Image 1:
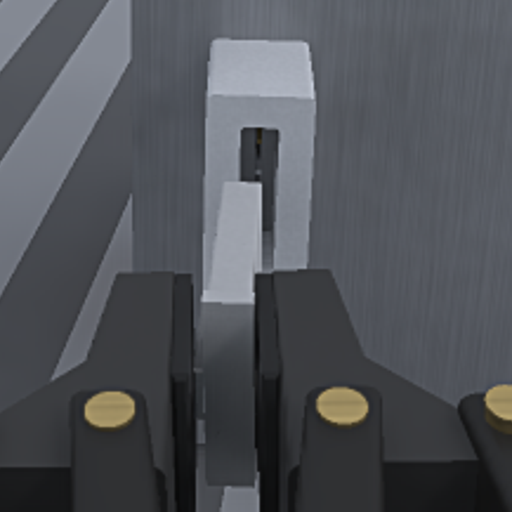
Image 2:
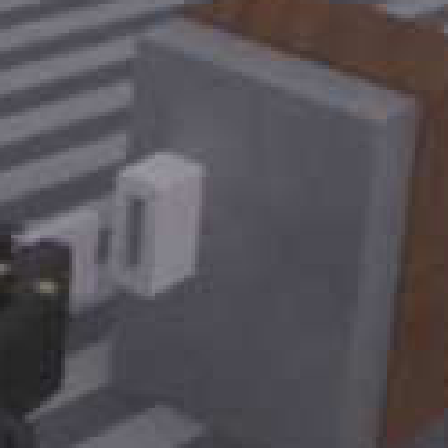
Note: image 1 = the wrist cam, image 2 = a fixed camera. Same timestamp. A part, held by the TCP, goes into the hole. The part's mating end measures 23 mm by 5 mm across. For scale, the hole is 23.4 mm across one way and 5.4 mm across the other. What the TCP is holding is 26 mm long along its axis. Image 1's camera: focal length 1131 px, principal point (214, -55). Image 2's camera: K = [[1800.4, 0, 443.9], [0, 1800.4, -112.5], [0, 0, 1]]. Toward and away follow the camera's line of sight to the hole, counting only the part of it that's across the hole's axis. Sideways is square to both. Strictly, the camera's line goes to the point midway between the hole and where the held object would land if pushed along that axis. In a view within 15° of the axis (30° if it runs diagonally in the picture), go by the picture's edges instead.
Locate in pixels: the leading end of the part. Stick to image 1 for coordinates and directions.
(243, 258)
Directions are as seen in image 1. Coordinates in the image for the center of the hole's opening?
(257, 201)
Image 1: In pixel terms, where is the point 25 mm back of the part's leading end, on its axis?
(229, 393)
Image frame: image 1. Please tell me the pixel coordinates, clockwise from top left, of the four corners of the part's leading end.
(222, 180), (261, 181), (262, 332), (225, 331)
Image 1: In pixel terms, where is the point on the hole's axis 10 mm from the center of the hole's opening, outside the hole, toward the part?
(257, 241)
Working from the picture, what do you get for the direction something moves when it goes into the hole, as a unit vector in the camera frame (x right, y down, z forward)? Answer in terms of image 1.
[0.03, -0.33, 0.94]
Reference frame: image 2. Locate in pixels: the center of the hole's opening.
(133, 235)
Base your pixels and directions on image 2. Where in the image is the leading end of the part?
(90, 249)
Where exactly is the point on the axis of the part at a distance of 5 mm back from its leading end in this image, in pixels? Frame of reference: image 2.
(76, 256)
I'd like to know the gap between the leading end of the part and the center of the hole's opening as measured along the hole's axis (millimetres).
15.0 mm
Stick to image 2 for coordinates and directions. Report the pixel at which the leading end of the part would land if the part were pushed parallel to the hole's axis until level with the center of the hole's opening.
(127, 230)
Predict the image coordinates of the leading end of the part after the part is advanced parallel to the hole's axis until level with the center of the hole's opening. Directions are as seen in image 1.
(243, 196)
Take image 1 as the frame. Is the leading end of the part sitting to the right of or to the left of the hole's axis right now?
left
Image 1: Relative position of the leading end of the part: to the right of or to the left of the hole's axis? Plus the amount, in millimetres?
left, 2.0 mm
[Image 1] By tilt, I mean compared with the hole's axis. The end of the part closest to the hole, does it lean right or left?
It leans right.
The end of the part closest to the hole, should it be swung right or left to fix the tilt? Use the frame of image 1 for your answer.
It should be swung left.
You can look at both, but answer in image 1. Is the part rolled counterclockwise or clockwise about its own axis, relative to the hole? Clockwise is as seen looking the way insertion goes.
counterclockwise
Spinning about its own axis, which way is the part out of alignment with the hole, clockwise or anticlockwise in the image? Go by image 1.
It's out anticlockwise.
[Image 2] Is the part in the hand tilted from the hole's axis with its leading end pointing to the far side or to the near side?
near side
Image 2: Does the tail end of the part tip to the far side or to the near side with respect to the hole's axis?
far side
